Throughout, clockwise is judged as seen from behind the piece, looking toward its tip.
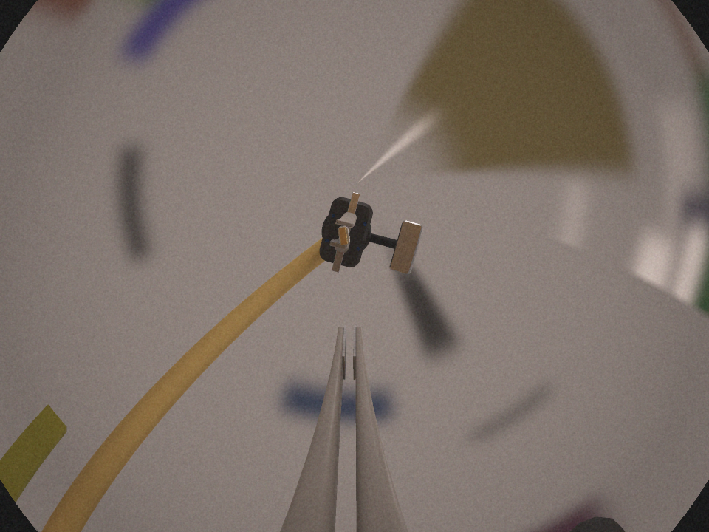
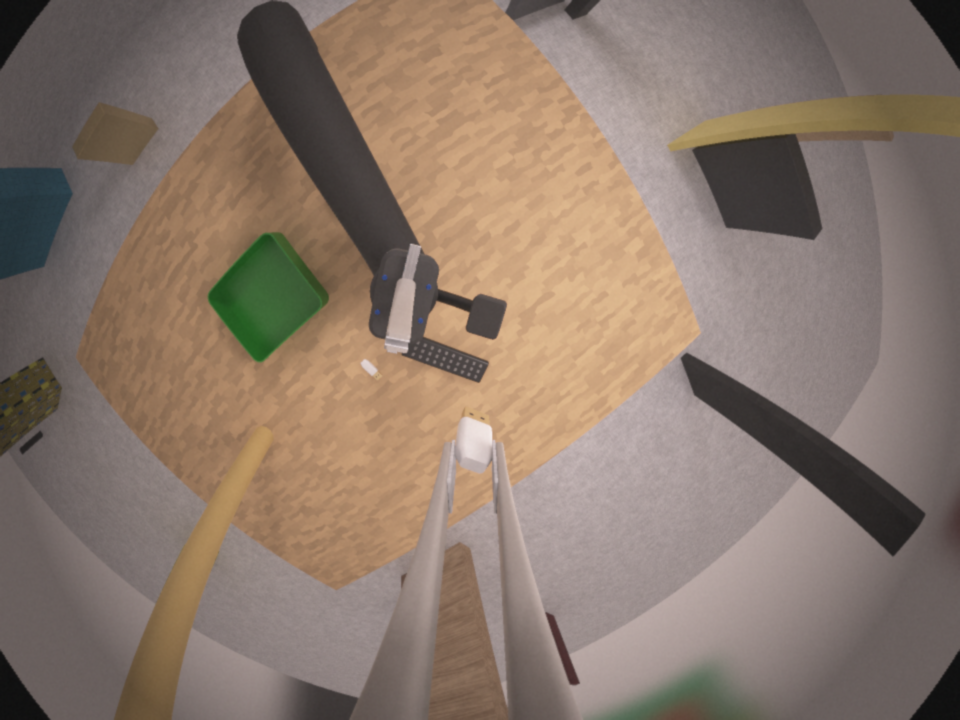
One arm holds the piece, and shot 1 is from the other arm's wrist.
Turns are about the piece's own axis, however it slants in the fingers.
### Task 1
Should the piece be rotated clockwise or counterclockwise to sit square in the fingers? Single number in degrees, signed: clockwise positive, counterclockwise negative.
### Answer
-23.7
